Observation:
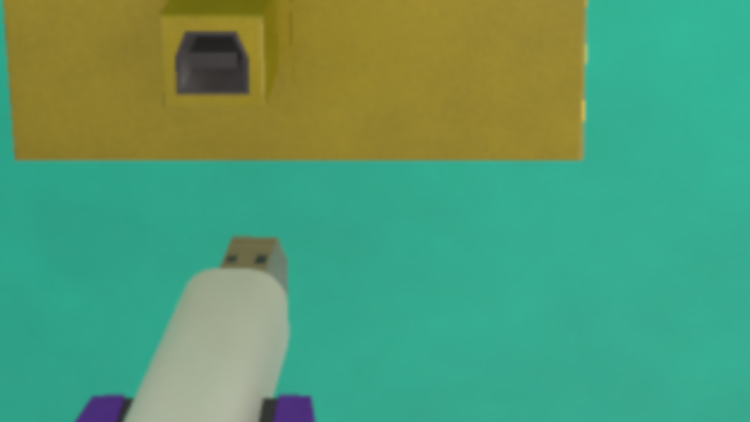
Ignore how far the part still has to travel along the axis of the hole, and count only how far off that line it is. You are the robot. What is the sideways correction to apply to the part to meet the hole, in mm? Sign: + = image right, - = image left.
-13.8 mm
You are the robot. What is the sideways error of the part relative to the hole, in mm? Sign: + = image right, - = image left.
+13.8 mm
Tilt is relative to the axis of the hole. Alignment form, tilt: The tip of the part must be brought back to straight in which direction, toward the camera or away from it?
The tip must be brought back 2° toward the camera.
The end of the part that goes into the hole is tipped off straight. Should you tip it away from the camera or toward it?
toward
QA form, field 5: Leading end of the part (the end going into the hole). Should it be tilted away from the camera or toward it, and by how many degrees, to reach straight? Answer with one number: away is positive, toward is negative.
-2°
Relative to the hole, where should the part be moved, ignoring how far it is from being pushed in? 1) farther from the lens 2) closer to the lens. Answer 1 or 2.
2
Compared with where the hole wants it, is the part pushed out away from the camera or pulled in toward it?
Pushed out
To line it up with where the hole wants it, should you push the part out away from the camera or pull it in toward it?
Pull in
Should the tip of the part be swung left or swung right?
It should be swung left.
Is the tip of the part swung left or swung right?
It's swung right.
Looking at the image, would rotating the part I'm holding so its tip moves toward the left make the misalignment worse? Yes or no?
No
